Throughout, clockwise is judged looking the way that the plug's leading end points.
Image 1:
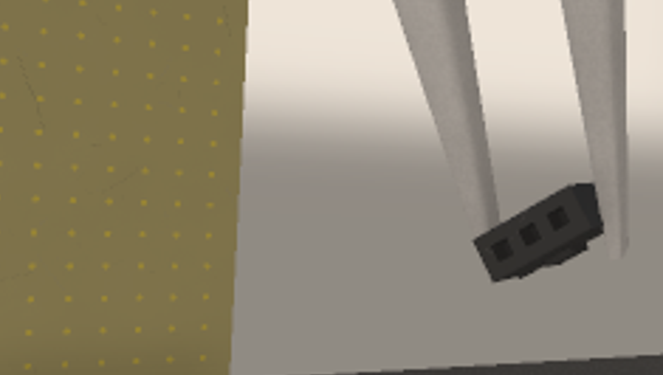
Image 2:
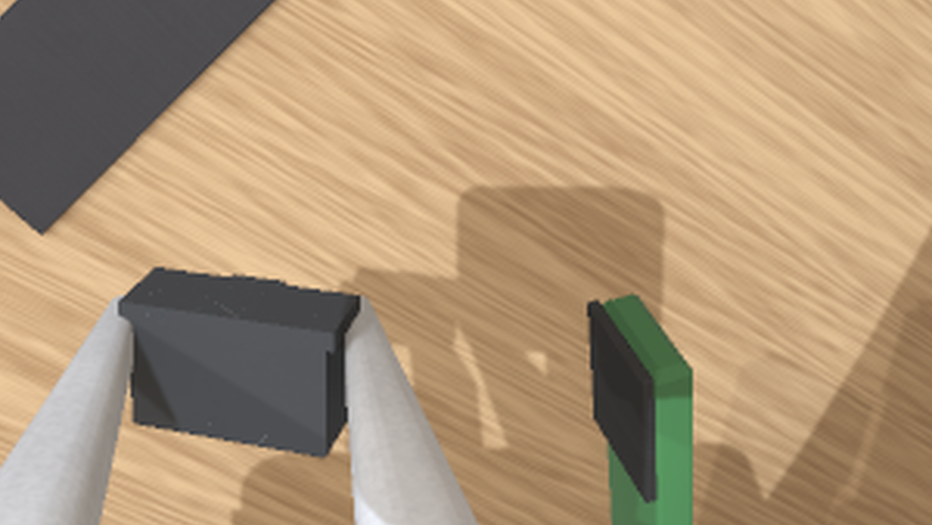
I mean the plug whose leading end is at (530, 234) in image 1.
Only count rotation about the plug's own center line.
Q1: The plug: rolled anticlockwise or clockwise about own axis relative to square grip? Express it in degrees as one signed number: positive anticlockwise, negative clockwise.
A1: -19.1
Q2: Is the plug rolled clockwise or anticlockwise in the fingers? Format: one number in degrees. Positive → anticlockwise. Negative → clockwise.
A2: -19.1
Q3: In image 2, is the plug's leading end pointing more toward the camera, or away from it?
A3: away
